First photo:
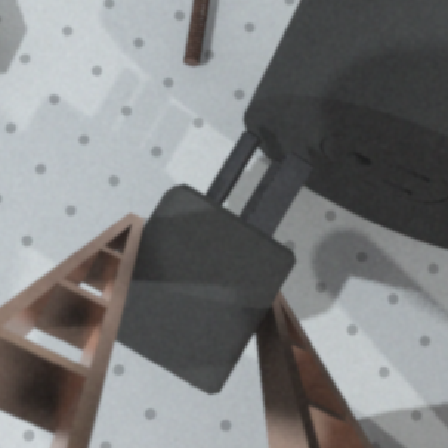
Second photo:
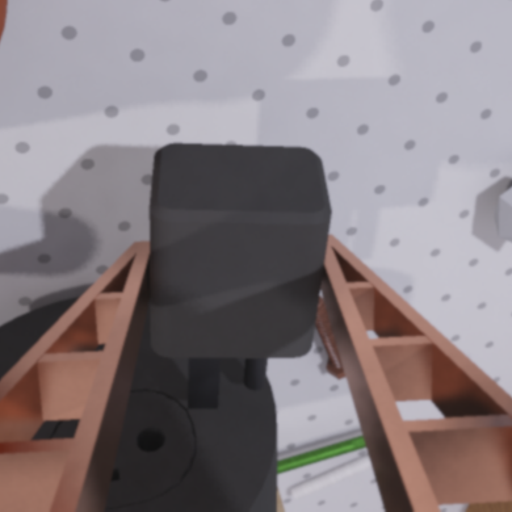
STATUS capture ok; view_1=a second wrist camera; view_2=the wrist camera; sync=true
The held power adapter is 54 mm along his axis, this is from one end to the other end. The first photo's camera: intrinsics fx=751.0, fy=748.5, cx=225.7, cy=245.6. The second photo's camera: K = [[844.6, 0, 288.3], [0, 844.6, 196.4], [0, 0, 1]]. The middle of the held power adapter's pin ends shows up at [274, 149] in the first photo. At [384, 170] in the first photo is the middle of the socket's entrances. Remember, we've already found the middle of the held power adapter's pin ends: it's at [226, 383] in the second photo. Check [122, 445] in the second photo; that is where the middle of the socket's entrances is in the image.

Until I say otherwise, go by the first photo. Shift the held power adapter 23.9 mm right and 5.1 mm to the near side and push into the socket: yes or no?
No. Tilt the held power adapter's tail end 5° right, pivoting on its tip. Turn it 11° counterclockwise, as seen from its tail end. Then make that move, and slide it straight in.
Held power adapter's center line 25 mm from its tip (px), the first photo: [218, 243]
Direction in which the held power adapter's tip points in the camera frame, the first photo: [0.51, -0.85, 0.11]
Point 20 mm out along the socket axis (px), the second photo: [110, 383]
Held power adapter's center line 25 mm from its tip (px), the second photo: [232, 297]
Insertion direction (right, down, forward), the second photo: [-0.01, 0.77, 0.63]
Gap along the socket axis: 4.4 mm
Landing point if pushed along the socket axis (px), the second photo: [227, 396]
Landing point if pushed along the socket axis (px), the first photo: [282, 132]
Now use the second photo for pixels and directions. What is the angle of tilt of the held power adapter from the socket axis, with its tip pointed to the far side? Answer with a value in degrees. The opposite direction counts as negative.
-2
